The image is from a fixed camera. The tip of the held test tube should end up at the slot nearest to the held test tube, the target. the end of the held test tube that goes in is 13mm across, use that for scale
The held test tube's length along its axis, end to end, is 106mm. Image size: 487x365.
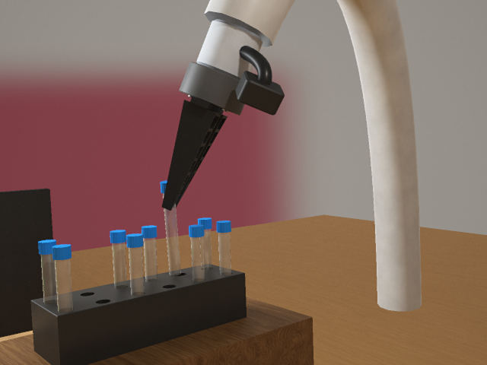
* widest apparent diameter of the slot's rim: 12 px
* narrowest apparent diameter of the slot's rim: 3 px
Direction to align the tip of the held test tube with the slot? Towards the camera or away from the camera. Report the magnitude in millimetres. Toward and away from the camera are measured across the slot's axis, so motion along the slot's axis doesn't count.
Can't tell exactly from this view: probably between 4.0 mm towards and 16.0 mm away. I'd look again from closer, or from another side.
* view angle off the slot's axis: 77°
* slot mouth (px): [180, 274]
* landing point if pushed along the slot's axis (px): [175, 275]
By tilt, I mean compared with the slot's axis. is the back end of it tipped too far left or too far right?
left
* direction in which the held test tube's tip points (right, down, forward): [0.05, 0.98, 0.20]
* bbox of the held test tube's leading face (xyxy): [170, 272, 180, 276]
